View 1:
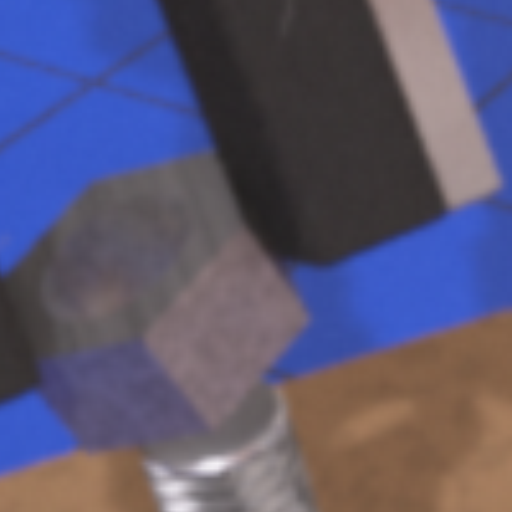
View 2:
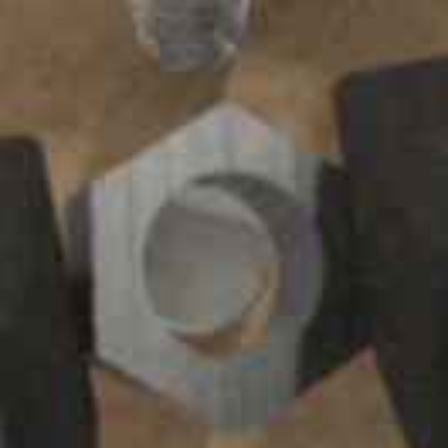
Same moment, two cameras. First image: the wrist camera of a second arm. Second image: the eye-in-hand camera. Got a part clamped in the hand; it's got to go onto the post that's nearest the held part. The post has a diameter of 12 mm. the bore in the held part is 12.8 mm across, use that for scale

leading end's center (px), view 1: (186, 348)
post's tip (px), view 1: (209, 418)
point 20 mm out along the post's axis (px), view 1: (139, 202)
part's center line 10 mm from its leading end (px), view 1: (116, 257)
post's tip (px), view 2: (195, 256)
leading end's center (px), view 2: (195, 272)
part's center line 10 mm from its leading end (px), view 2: (233, 265)
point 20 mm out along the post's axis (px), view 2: (189, 243)
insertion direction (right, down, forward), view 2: [0.08, 0.22, 0.97]
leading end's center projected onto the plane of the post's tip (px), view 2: (196, 274)
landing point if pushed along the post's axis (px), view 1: (205, 408)

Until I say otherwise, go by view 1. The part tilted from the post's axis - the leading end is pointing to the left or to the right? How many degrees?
right, 16 deg

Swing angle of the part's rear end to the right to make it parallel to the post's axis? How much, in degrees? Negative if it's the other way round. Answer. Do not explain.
16

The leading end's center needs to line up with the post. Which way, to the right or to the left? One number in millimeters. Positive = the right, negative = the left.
0.1

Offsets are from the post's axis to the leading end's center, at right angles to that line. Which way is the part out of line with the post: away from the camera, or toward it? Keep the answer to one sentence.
It is out of line away from the camera.

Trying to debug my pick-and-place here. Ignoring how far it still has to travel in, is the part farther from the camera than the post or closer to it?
Farther

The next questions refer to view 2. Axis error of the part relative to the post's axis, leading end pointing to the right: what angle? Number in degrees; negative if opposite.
-16

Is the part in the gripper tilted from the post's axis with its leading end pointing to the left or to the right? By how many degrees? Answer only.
left, 16 deg
